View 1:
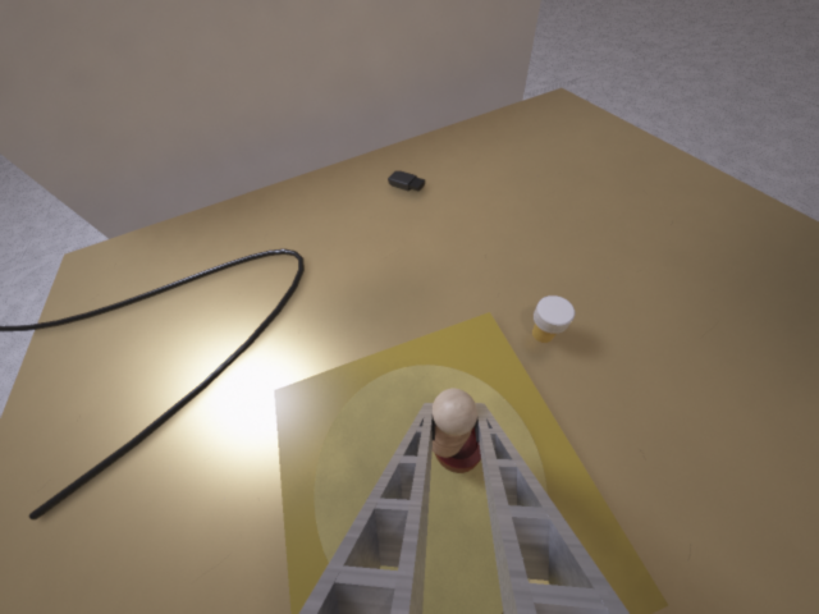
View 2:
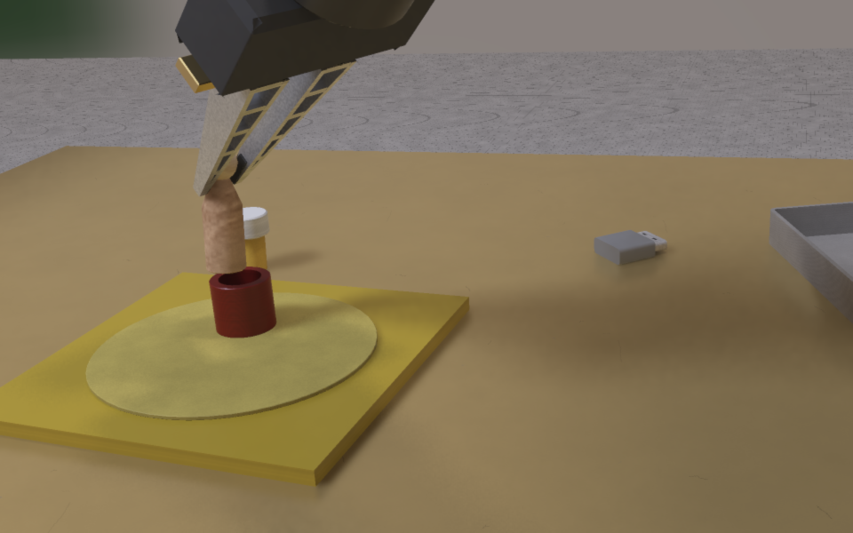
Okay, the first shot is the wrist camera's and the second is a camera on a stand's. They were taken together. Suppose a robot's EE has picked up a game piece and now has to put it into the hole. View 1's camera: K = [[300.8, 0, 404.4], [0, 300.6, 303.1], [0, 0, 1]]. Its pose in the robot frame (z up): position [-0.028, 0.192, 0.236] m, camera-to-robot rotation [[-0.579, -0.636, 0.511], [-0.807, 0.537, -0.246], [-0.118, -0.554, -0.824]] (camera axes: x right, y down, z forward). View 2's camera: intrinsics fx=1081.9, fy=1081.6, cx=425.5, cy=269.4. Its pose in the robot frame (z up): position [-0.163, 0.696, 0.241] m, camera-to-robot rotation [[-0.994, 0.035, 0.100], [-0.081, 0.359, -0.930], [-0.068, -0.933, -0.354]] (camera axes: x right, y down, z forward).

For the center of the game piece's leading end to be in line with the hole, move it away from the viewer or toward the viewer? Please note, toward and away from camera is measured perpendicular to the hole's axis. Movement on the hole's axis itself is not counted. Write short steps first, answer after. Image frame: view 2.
Leading end at (226, 268), hole at (239, 277)
Gap along the axis ≈ 8.2 mm
Pushed straight in, it lands at (228, 282)
Its miss has a component of 3.8 px toward the viewer
Scale that way ≈ 0.65 px/mm
Offset = 3.8 / 0.65 = 5.8 mm
Answer: Away
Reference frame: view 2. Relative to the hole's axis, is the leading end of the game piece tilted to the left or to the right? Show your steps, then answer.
Leading end at (226, 268)
30 mm back along its center line: (222, 213)
If it were straight, that would be at (218, 214)
The difference has a component of 3.9 px to the right
At about 1.96 px/mm, that's 3.9 / 1.96 = 2.0 mm
Its top leans asin(2.0 / 30) = 4° that way, so its leading end points to the left
Answer: Left
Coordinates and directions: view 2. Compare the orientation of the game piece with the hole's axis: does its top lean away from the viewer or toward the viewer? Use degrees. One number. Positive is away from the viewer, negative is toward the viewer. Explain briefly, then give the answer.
If it were straight, the game piece would be seen about 70° from end-on
It's seen about 74° from end-on
Its top leans 74 - 70 = 4° away from the viewer, so its leading end points toward the viewer
Answer: 4
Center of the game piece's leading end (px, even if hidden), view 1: (444, 437)
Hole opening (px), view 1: (458, 437)
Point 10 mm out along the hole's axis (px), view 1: (459, 434)
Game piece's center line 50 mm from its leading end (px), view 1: (453, 415)
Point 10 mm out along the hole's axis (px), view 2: (237, 259)
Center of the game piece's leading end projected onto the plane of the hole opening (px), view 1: (444, 439)
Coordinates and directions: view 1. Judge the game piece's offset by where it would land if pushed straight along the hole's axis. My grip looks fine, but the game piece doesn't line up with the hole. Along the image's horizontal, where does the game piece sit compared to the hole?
To the left of it.
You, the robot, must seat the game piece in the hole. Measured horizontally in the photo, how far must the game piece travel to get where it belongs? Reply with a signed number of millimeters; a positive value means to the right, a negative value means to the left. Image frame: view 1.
+8.5 mm
